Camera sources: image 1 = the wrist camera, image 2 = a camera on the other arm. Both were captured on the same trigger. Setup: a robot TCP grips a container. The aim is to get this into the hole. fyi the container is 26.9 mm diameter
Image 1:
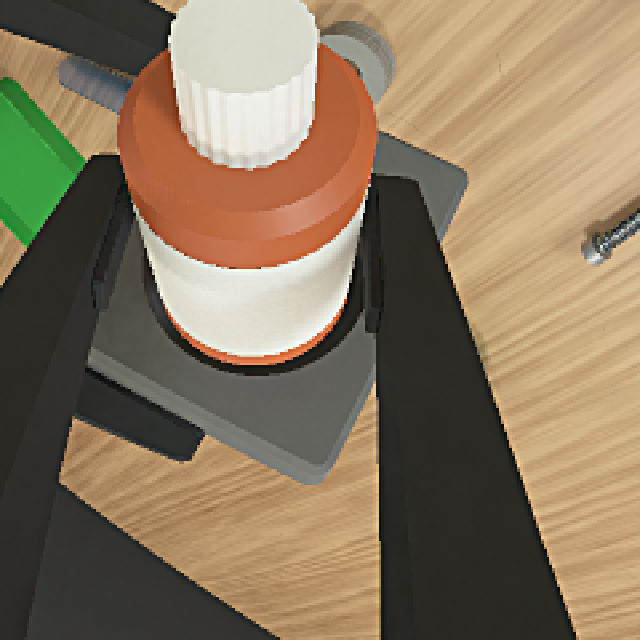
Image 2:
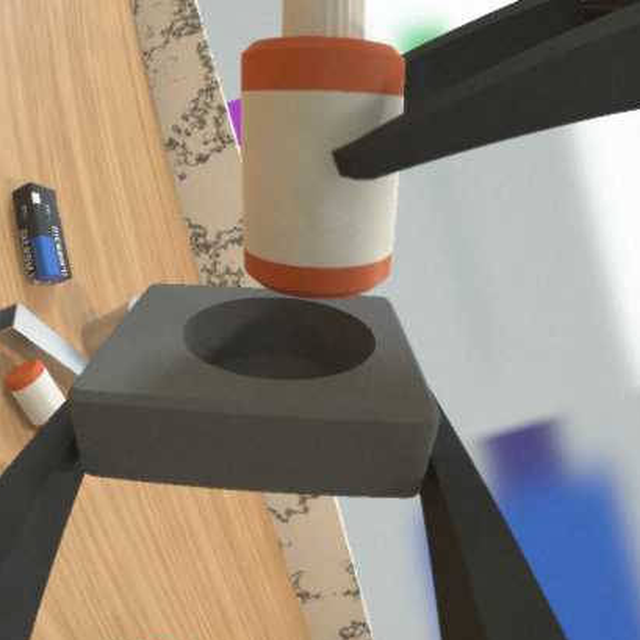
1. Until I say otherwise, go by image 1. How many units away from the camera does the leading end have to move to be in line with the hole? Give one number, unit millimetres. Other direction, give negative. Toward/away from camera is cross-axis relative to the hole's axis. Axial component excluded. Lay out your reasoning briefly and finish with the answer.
Image 1: leading end at x=254, y=281, hole at x=257, y=263
Image 2: leading end at x=316, y=274, hole at x=279, y=331
Let g be the gap along the axis, d the offset away from image 1's camera, and s the offset to the right in image 1
s ≈ -0.4 mm
In image 1 it looks -2.5 mm out along the axis: 0.36 g + 0.93 d = -2.5
In image 2 it looks 11.0 mm out along the axis: 0.91 g - 0.19 d + 0.37 s = 11.0
Solving: g = 10.8 mm, d = -6.9 mm
So: 6.9
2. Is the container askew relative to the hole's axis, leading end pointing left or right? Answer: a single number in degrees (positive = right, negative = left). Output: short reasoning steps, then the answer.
Leading end at x=254, y=281
50 mm back along its center line: x=244, y=62
If it were straight, that would be at x=255, y=91
The difference has a component of 11.7 px left
At about 10.89 px/mm, that's 11.7 / 10.89 = 1.1 mm
Its back end leans asin(1.1 / 50) = 1° that way, so its leading end points right
So: 1
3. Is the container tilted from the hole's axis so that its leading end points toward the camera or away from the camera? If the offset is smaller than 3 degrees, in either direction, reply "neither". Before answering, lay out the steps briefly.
If it were straight, the container would be seen about 20° from end-on
It's seen about 24° from end-on
Its back end leans 24 - 20 = 4° away from the camera, so its leading end points toward the camera
So: toward
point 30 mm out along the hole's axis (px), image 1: x=257, y=178
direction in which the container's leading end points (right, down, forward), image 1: [-0.06, 0.53, 0.85]
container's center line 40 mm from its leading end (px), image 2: x=322, y=55
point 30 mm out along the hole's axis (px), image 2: x=288, y=171
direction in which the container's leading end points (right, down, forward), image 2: [-0.01, 0.84, 0.54]
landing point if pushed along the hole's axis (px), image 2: x=312, y=327
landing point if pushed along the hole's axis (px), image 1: x=254, y=305
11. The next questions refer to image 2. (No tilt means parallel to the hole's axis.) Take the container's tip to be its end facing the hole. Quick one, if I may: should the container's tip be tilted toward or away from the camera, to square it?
Toward
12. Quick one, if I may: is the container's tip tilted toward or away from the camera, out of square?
Away
